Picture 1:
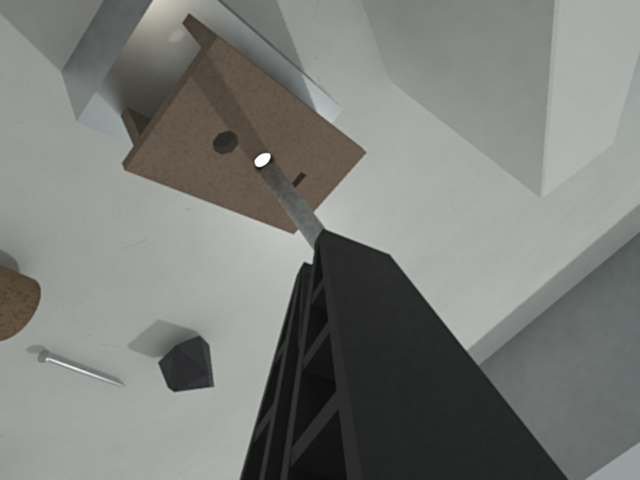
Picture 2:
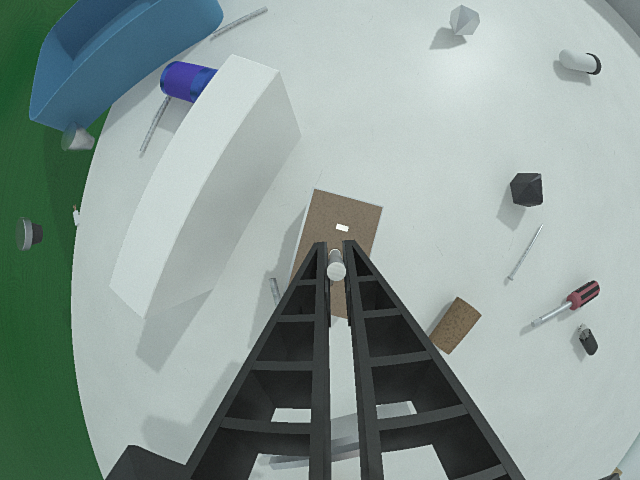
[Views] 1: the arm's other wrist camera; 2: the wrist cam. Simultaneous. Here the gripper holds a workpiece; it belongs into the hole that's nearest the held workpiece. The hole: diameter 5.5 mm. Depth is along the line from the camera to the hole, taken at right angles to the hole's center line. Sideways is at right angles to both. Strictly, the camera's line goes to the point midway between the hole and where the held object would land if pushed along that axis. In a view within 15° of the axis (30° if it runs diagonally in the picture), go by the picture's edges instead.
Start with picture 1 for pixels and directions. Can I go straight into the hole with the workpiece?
Yes. It's lined up and straight, so slide it straight in.
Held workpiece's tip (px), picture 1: (269, 171)
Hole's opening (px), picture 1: (264, 163)
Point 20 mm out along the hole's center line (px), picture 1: (299, 211)
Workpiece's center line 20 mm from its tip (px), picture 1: (305, 220)
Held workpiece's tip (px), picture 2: (335, 255)
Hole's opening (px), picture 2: (335, 254)
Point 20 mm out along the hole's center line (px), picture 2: (335, 258)
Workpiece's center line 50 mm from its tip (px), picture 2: (336, 268)
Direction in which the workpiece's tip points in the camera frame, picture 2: [0.05, -0.02, 1.00]
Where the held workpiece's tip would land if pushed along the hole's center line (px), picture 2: (335, 254)
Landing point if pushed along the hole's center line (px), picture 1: (264, 164)
